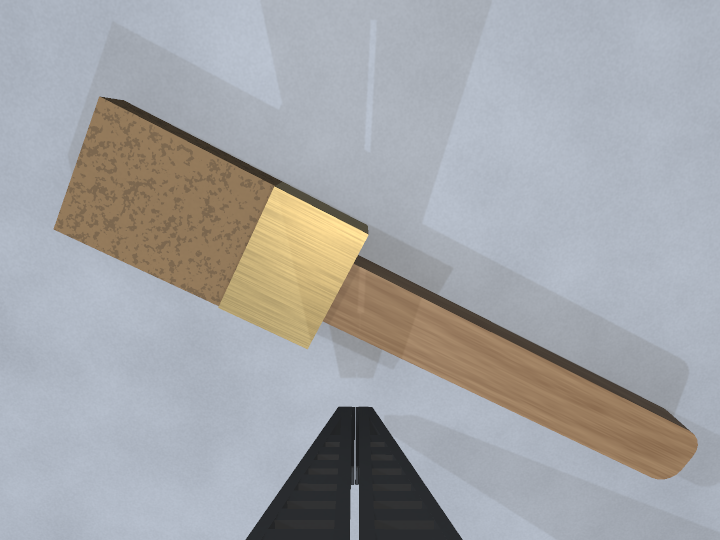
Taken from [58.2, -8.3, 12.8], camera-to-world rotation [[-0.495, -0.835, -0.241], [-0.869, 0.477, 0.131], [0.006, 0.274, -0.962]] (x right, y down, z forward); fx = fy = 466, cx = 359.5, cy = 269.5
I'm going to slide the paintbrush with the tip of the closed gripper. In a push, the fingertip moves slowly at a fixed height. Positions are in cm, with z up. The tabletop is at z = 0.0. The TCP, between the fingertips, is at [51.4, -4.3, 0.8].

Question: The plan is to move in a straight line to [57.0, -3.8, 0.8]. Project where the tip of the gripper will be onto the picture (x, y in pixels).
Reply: [235, 265]

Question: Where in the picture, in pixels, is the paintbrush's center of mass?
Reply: [363, 298]

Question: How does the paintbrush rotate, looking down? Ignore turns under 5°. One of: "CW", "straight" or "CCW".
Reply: CW

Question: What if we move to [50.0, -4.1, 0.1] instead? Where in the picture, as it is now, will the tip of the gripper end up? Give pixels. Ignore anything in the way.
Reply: [370, 441]
